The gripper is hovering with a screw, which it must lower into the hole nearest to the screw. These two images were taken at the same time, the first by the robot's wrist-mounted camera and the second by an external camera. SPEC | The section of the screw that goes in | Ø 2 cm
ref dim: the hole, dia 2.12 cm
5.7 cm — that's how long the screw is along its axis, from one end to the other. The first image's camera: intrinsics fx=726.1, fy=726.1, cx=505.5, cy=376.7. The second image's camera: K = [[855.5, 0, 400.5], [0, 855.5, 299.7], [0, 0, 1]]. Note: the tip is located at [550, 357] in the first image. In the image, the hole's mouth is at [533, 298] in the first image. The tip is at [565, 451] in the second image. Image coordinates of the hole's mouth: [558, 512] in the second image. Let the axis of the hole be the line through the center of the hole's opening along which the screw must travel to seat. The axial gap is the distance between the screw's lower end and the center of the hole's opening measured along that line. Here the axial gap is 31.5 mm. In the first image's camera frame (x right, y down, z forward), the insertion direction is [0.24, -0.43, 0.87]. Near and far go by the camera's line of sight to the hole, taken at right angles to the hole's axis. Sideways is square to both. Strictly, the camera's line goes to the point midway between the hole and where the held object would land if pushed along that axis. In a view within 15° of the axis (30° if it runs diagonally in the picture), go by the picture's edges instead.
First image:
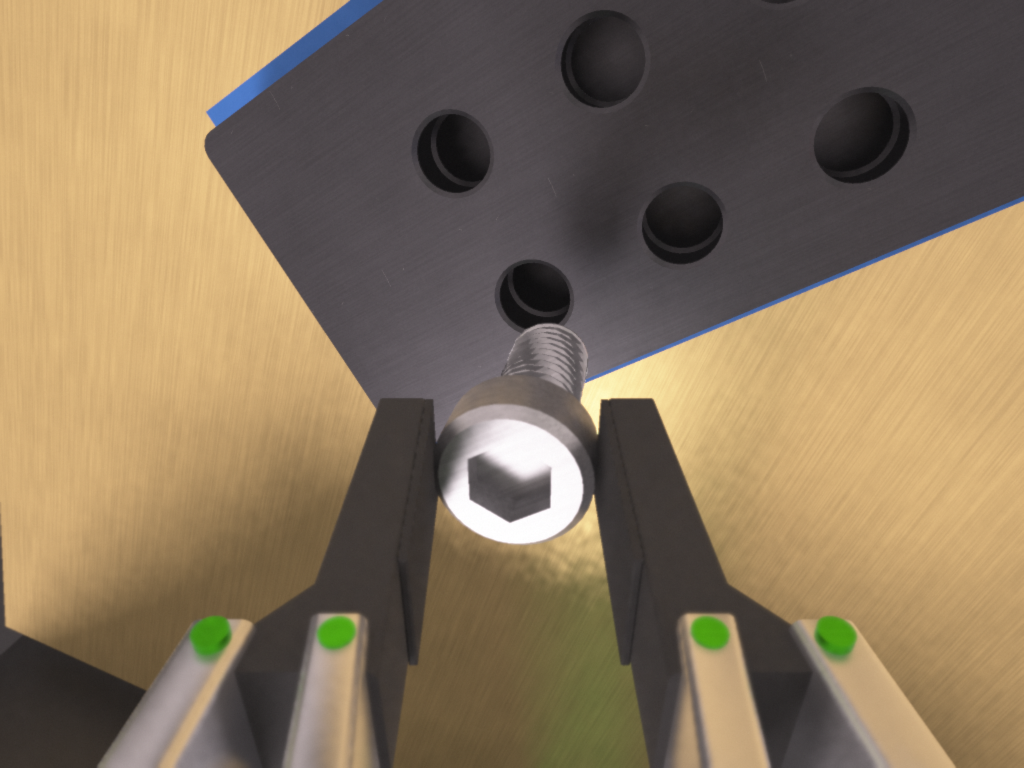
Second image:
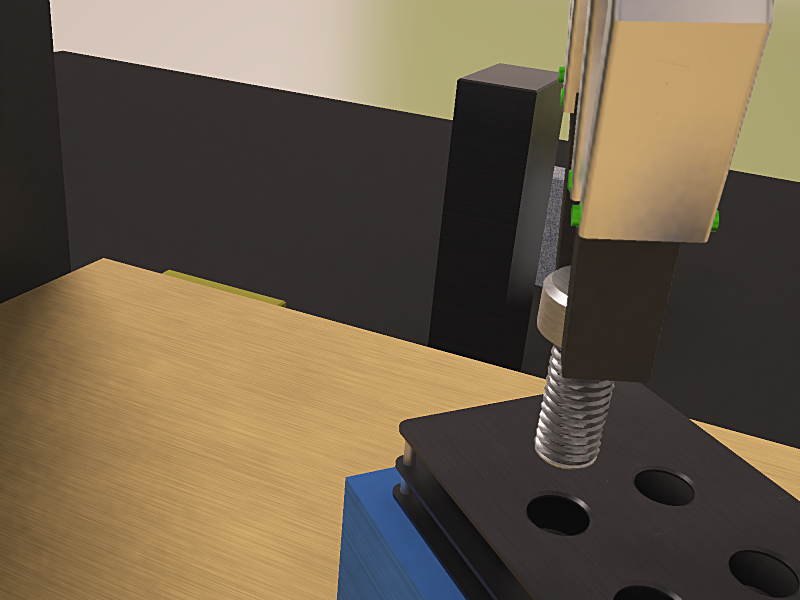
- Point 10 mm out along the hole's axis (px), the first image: [526, 310]
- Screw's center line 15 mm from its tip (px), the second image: [573, 410]
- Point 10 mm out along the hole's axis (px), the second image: [563, 488]
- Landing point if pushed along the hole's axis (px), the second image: [549, 532]
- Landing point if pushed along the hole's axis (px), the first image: [570, 314]
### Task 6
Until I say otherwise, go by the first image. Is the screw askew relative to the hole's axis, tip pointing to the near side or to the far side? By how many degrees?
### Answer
1° to the far side
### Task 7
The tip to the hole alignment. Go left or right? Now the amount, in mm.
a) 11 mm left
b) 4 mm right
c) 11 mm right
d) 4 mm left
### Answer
a
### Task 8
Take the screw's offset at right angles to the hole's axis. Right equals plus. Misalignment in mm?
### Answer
11 mm
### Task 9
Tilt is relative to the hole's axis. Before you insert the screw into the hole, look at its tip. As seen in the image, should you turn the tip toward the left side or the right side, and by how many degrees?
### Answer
The right side, 3 degrees
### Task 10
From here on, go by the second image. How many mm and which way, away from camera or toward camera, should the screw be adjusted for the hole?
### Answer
11 mm away from the camera.
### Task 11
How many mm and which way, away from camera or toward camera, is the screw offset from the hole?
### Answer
11 mm toward the camera.
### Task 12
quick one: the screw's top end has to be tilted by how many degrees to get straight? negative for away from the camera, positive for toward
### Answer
-3°
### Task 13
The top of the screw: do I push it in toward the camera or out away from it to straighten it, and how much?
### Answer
Out away from the camera, 3 degrees
